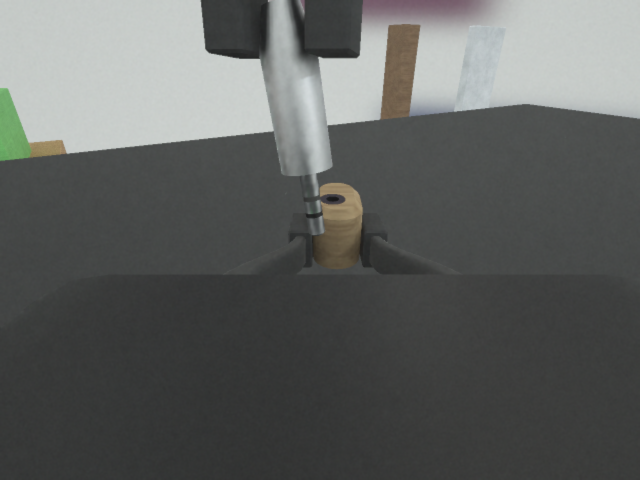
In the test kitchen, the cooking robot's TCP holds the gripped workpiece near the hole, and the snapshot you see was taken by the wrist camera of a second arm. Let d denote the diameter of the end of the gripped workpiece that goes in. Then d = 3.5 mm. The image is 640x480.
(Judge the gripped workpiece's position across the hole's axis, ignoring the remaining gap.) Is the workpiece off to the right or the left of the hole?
It's off to the left.
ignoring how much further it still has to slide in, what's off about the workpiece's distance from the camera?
it's too close
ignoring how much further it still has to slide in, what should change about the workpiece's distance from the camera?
make it farther
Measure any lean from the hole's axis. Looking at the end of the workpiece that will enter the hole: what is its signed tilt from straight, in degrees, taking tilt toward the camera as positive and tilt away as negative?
7°
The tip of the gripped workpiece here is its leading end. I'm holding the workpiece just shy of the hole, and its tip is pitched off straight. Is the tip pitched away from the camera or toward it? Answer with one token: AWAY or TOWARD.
TOWARD
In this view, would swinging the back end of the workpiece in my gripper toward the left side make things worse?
Yes
